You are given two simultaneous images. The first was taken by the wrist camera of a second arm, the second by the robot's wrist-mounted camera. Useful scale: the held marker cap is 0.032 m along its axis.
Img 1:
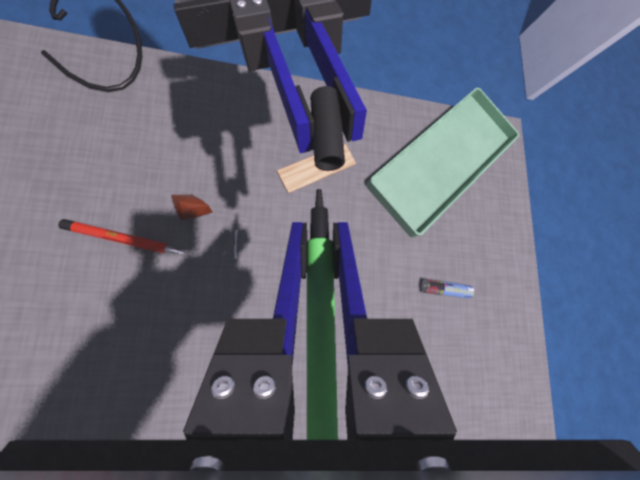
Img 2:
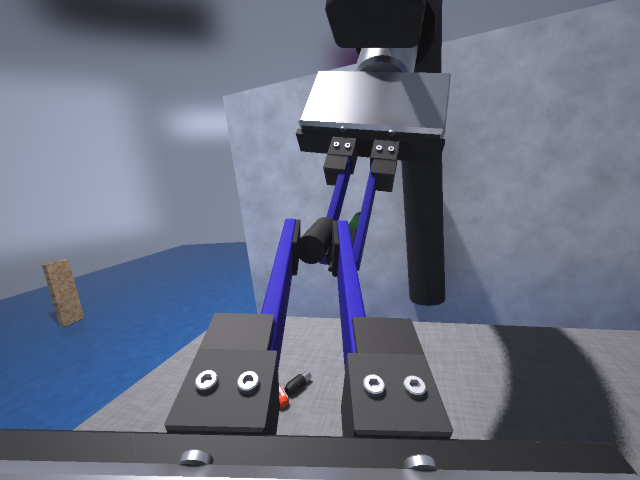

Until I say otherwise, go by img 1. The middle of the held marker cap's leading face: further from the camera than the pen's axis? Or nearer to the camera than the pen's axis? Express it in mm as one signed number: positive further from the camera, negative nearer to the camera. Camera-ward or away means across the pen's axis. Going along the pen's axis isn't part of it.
-22.0

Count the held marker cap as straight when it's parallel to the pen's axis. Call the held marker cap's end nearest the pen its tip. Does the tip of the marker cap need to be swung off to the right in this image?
No.

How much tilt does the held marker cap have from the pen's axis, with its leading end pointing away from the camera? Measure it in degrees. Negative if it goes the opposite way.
0
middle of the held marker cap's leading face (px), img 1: (329,163)
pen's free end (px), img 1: (319,190)
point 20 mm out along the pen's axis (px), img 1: (318,152)
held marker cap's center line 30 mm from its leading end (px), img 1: (324,100)
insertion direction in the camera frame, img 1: [0.01, 0.96, -0.28]
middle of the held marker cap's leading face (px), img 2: (325,228)
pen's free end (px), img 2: (330,269)
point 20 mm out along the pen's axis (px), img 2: (320,286)
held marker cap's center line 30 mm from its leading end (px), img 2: (310,248)
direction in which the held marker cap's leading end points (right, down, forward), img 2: [0.22, -0.31, 0.93]
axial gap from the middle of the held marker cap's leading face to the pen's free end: 0.4 mm
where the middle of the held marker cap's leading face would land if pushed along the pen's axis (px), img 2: (325,228)
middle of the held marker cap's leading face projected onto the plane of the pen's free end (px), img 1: (329,164)

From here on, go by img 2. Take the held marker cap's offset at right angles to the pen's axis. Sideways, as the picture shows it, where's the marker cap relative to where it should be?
Too far left

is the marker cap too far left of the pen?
yes
